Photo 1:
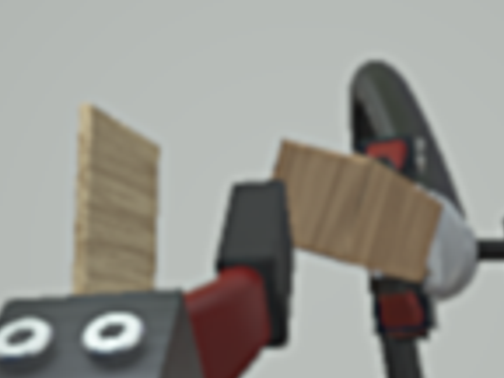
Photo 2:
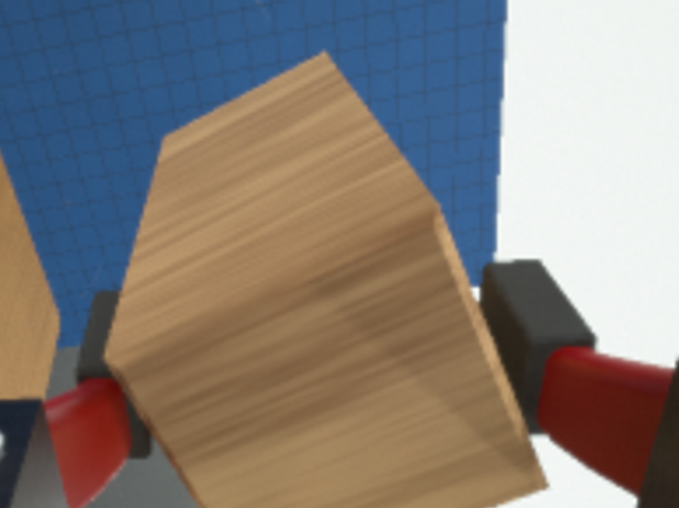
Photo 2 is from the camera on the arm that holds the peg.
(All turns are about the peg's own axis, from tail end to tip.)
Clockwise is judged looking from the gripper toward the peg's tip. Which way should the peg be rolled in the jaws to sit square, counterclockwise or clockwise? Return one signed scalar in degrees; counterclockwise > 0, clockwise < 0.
-23

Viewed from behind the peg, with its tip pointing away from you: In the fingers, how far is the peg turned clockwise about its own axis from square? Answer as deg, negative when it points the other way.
-23

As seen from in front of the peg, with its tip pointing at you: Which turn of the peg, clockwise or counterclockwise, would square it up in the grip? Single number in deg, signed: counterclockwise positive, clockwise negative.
23
